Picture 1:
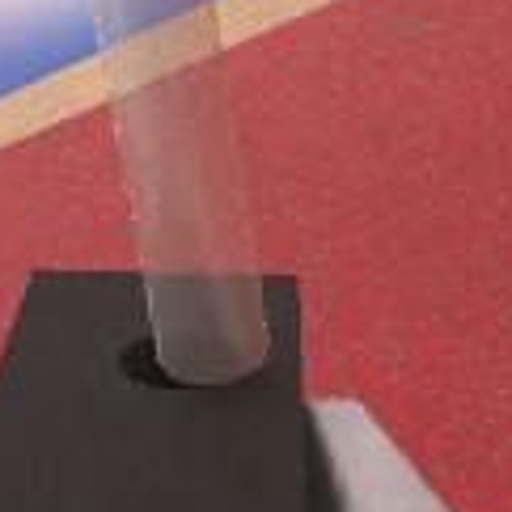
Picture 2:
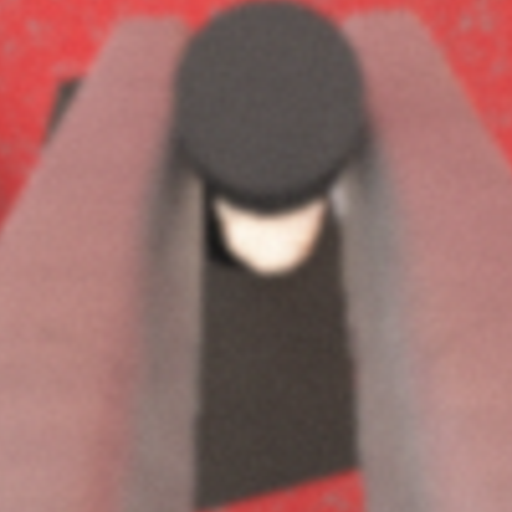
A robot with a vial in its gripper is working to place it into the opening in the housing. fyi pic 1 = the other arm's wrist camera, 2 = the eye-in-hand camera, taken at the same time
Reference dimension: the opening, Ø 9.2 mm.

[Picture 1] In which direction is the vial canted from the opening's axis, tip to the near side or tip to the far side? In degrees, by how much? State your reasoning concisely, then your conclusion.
If it were straight, the vial would be seen about 61° from end-on
It's seen about 64° from end-on
Its tail end leans 64 - 61 = 3° to the far side, so its tip points to the near side
Answer: Near side, 3°
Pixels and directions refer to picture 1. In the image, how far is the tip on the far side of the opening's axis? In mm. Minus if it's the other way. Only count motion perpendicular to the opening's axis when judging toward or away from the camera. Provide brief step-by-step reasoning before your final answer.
Tip at [215, 360], opening at [178, 359]
Gap along the axis ≈ 0.8 mm
Pushed straight in, it lands at [215, 369]
Its miss has a component of 10.0 px to the near side
Scale that way ≈ 6.44 px/mm
Offset = 10.0 / 6.44 = 1.6 mm
Answer: -1.6
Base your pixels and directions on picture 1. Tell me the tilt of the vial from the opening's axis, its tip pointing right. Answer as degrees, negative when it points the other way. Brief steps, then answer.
Tip at [215, 360]
20 mm back along its center line: [170, 106]
If it were straight, that would be at [216, 106]
The difference has a component of 46.1 px left
At about 14.39 px/mm, that's 46.1 / 14.39 = 3.2 mm
Its tail end leans asin(3.2 / 20) = 9° that way, so its tip points right
Answer: 9
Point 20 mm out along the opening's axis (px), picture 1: [176, 110]
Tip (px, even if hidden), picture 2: [271, 225]
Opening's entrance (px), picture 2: [237, 217]
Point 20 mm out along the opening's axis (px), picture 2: [272, 192]
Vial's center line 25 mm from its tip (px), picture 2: [271, 196]
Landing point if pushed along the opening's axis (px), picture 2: [270, 226]
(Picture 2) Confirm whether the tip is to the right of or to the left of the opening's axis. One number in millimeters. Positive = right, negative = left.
3.1
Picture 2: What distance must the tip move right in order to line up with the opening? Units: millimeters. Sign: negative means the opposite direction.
-3.1
